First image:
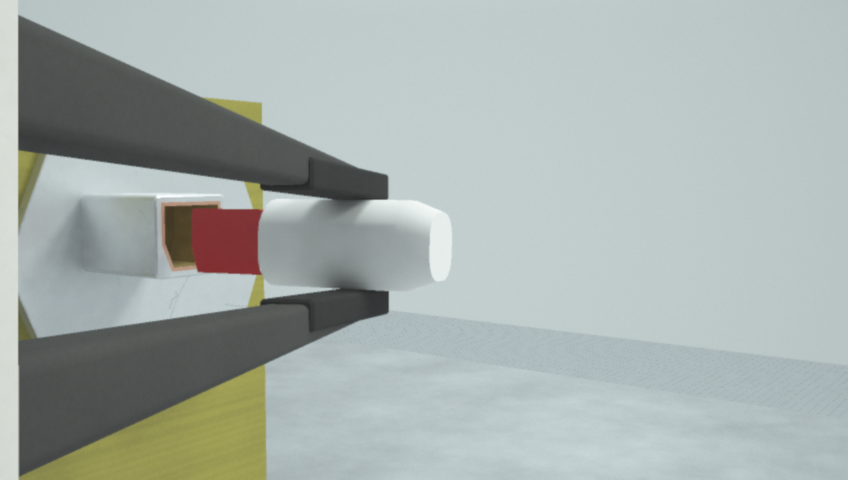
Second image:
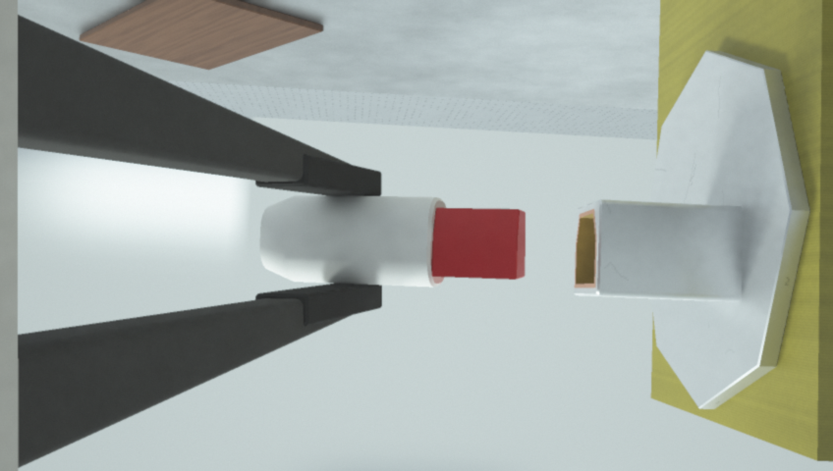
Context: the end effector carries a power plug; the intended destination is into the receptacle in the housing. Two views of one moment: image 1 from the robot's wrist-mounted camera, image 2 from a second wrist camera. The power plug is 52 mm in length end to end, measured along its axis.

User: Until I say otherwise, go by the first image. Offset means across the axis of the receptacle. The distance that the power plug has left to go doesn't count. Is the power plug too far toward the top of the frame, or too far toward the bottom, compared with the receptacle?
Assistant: Too far toward the bottom

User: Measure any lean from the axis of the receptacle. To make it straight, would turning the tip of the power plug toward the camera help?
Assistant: No

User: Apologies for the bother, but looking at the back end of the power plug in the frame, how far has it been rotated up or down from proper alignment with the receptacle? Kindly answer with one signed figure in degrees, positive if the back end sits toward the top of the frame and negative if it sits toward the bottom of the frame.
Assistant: +2°

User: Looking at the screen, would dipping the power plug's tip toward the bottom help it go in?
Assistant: No

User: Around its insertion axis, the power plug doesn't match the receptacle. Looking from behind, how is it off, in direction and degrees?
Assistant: Clockwise by 3°

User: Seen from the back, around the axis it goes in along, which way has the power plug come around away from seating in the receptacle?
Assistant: Clockwise

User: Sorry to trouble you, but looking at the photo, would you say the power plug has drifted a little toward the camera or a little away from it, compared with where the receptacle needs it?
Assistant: toward

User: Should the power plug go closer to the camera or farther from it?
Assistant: Farther

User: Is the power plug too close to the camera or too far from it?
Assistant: Too close
